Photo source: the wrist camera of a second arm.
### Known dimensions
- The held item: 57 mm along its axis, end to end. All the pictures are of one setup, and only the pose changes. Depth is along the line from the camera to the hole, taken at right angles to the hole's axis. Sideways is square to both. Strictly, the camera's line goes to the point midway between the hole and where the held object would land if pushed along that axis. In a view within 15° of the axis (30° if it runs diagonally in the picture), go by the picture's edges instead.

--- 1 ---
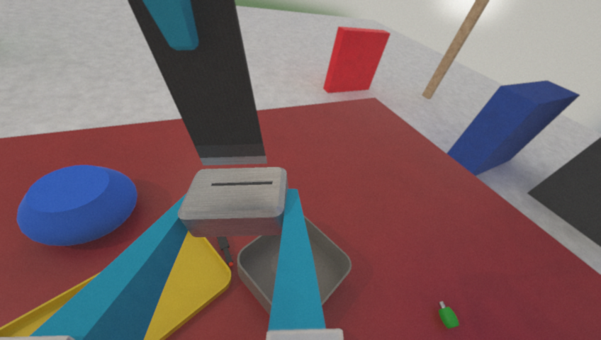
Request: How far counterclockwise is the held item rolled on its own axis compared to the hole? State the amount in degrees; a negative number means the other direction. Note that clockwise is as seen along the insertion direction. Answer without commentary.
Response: 0
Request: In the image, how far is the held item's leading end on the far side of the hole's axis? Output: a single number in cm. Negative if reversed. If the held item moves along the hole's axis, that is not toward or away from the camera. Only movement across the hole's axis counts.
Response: 0.0

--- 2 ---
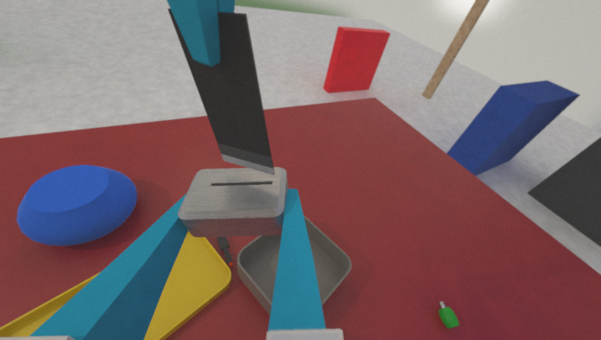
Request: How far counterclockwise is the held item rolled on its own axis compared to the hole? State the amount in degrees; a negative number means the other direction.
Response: -24
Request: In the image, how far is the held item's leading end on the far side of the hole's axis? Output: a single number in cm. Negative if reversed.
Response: 0.2

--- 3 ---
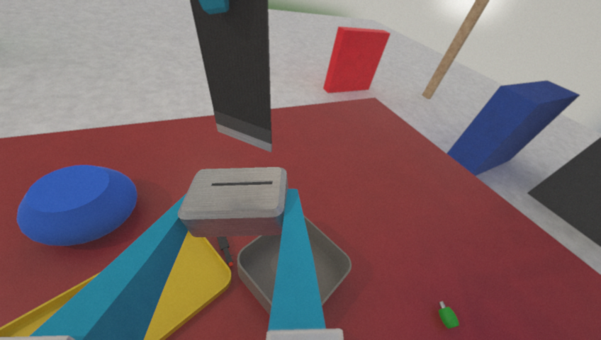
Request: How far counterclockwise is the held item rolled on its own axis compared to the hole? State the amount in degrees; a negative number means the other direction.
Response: -26
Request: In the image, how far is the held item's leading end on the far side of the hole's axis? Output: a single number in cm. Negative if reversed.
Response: 0.4

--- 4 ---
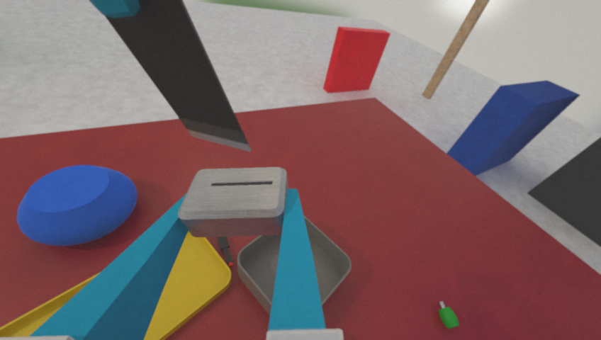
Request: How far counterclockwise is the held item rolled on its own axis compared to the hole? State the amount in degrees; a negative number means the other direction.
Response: -22
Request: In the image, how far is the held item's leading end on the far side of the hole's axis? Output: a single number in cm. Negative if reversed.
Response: 0.0

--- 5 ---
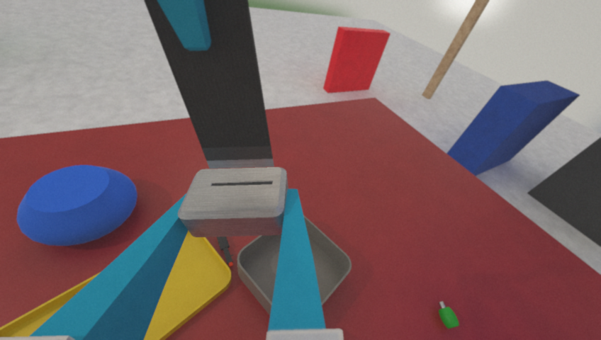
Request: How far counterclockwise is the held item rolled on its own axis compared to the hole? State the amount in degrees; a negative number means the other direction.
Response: 0
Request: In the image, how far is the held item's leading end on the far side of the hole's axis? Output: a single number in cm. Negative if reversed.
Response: -0.3

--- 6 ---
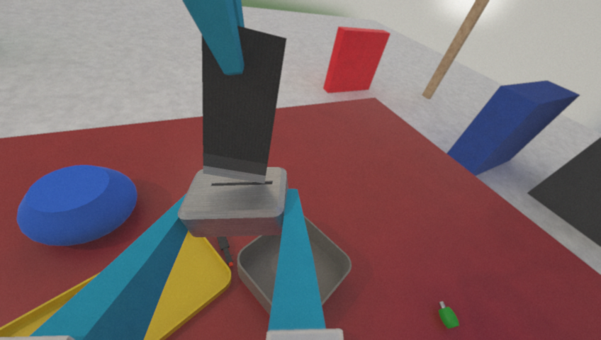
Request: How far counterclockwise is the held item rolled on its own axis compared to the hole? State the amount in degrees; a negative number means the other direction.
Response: 0

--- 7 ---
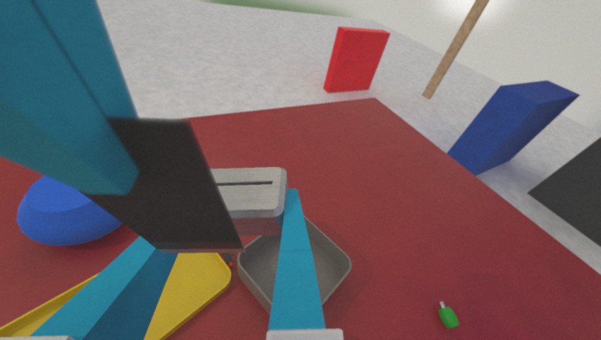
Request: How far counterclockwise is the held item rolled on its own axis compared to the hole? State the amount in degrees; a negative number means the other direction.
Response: 1
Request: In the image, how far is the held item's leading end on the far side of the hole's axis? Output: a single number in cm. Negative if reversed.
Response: -2.7

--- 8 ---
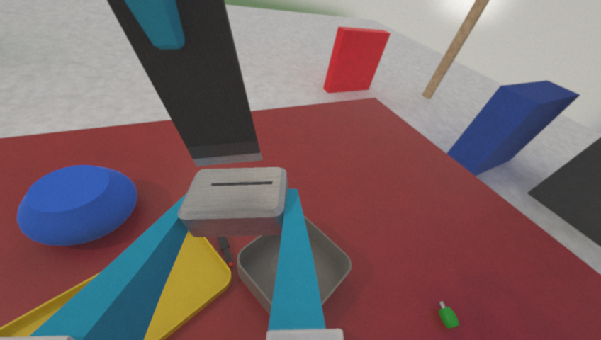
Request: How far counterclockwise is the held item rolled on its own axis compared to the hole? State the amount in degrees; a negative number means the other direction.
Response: 5
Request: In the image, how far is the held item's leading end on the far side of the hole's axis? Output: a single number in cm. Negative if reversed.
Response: 0.0
